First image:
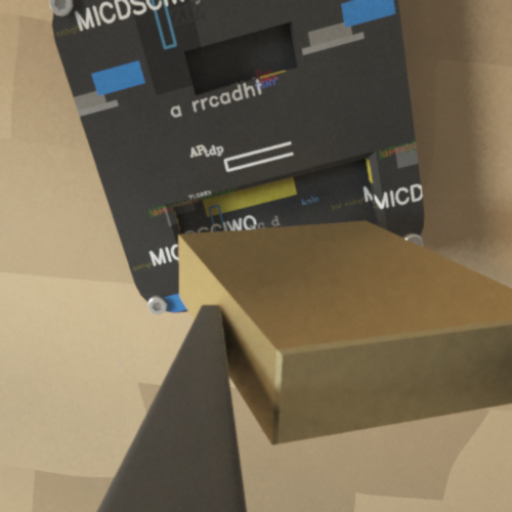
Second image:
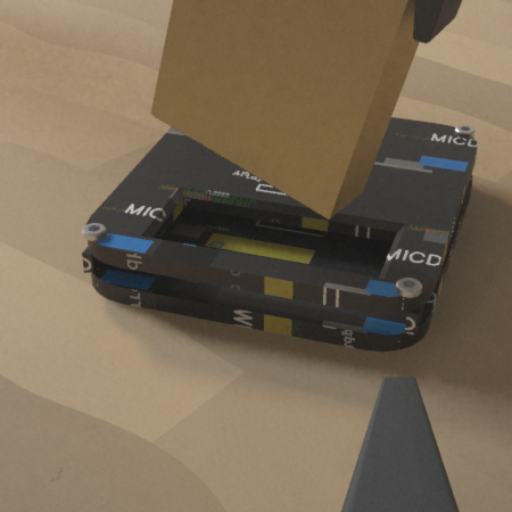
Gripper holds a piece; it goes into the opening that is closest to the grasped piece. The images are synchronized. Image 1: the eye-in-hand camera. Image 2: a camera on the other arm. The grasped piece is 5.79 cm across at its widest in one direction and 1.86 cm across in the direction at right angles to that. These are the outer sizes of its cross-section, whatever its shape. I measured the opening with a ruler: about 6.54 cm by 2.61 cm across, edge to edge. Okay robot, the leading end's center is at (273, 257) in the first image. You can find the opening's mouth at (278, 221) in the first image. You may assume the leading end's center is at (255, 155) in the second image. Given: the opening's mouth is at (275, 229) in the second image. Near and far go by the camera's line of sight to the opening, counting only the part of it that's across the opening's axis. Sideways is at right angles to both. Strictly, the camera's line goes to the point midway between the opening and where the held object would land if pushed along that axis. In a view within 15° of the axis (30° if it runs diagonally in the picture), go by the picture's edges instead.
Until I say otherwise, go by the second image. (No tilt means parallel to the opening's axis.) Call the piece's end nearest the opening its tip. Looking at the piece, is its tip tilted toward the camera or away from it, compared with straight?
away
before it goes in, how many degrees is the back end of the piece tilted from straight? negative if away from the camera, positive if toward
+6.4°
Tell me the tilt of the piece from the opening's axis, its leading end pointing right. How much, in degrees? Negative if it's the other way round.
-13.5
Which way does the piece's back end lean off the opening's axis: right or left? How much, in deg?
13.5° right
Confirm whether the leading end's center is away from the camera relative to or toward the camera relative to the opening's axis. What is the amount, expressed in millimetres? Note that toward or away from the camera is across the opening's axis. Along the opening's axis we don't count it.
1.1 mm toward
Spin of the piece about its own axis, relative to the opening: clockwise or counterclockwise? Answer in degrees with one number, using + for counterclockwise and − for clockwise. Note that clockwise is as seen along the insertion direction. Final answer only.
-14.8
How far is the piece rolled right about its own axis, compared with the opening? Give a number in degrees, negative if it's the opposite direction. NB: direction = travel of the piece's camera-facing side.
-14.8
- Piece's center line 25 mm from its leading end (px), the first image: (310, 286)
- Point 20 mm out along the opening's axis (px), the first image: (286, 240)
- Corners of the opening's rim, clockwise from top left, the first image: (172, 209), (370, 158), (381, 234), (193, 280)
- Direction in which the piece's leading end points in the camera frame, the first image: [-0.26, -0.33, 0.91]
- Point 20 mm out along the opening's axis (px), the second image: (276, 166)
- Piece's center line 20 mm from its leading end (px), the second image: (274, 90)
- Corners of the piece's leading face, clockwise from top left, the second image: (153, 116), (190, 96), (358, 194), (327, 219)
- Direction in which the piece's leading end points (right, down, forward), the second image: [-0.25, 0.72, 0.65]
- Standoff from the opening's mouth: 23.8 mm
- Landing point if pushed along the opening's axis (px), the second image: (255, 231)
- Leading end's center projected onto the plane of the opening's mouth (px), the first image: (265, 233)
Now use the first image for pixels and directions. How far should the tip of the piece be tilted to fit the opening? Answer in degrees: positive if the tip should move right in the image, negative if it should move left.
+14.3°
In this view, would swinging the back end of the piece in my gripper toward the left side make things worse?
No
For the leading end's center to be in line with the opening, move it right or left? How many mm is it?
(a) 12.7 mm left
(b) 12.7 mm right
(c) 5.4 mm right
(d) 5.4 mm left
c
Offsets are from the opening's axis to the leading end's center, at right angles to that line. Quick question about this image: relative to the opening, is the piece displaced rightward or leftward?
It's displaced leftward.
